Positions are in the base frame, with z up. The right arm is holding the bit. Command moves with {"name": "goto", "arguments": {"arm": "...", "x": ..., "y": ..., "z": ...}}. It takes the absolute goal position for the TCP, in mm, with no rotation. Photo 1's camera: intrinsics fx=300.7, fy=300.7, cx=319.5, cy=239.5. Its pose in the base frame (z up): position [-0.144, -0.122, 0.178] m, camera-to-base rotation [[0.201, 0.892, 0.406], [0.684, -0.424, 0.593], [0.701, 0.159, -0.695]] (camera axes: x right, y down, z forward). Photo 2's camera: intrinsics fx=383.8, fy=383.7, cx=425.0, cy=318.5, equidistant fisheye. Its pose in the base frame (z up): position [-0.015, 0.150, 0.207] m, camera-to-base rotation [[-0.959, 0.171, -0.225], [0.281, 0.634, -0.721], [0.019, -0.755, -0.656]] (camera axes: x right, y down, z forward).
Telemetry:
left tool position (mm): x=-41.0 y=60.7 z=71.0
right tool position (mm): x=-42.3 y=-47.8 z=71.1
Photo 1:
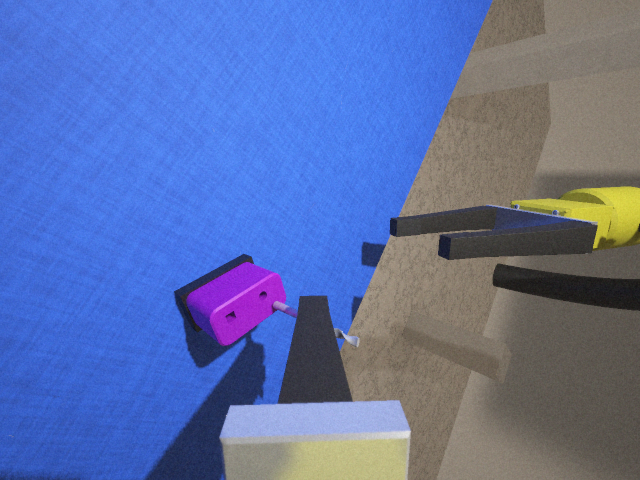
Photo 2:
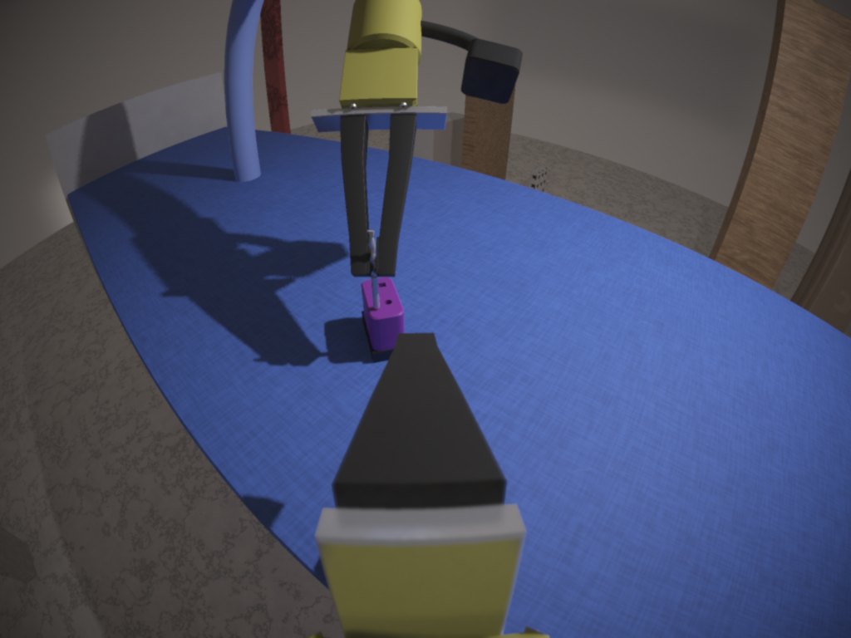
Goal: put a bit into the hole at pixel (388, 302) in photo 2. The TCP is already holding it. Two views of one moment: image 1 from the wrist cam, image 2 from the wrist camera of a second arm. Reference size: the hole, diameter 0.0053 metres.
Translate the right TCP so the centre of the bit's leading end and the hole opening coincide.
{"name": "goto", "arguments": {"arm": "right", "x": -51.4, "y": -52.9, "z": 69.7}}
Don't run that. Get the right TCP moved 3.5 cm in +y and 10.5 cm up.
{"name": "goto", "arguments": {"arm": "right", "x": -42.3, "y": -12.8, "z": 176.1}}
